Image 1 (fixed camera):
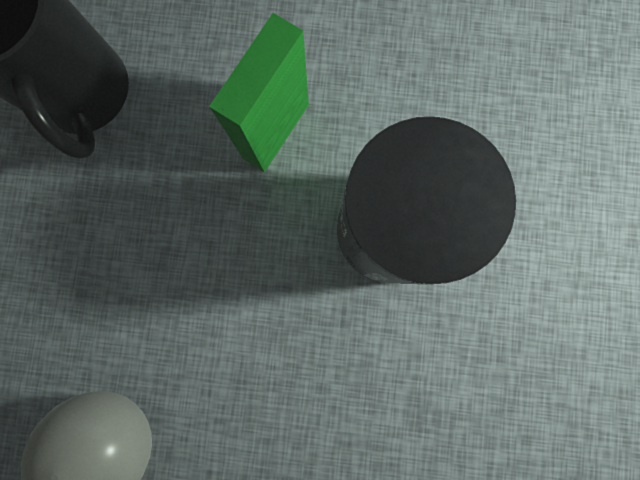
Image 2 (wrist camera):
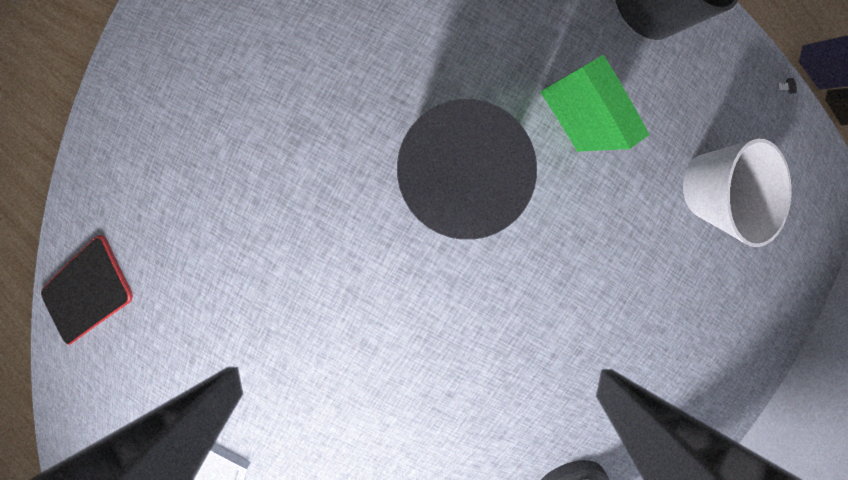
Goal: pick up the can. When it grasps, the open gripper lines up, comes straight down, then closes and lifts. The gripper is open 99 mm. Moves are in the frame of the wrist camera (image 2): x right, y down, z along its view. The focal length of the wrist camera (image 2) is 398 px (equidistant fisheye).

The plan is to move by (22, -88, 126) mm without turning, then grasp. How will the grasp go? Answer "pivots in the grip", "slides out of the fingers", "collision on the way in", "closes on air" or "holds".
holds

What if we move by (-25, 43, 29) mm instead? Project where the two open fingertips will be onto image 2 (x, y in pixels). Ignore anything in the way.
(229, 451) and (489, 467)

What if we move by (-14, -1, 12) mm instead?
(217, 361) and (541, 371)
